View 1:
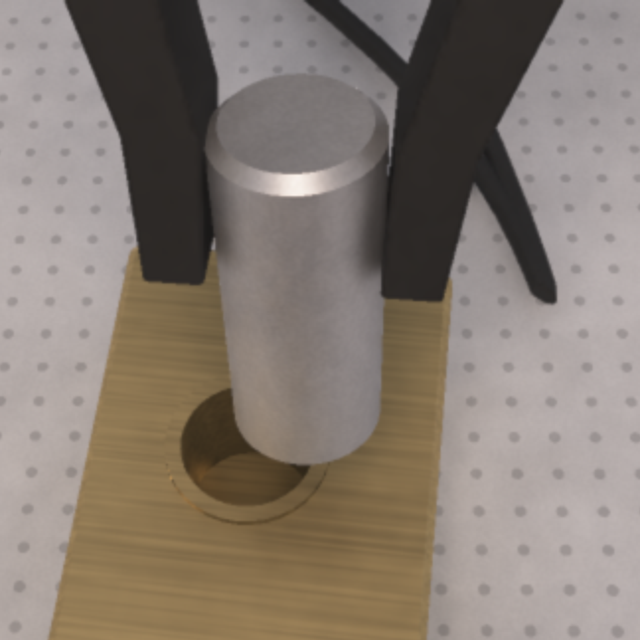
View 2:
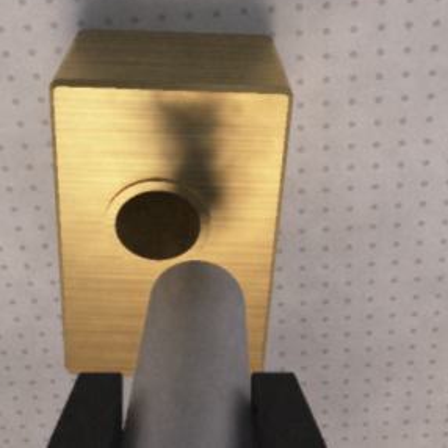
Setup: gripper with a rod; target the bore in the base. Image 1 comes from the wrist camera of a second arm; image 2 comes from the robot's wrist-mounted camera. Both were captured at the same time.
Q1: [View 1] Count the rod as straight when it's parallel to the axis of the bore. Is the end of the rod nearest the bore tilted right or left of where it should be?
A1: right

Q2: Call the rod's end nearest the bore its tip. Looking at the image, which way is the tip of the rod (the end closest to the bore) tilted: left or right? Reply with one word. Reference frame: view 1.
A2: right

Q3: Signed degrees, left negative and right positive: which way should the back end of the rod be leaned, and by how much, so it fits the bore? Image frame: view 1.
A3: +1.6°

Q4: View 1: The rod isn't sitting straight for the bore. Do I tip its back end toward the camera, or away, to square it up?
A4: Toward

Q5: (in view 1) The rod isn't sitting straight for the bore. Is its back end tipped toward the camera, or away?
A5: Away

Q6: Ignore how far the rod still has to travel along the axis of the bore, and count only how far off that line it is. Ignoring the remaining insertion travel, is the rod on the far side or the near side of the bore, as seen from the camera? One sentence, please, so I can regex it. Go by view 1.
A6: It is on the near side.

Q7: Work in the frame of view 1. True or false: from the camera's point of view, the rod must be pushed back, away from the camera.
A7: True

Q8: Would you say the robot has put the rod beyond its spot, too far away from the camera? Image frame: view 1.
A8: No

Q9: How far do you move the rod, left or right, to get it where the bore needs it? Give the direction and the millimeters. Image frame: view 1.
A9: 11.5 mm left
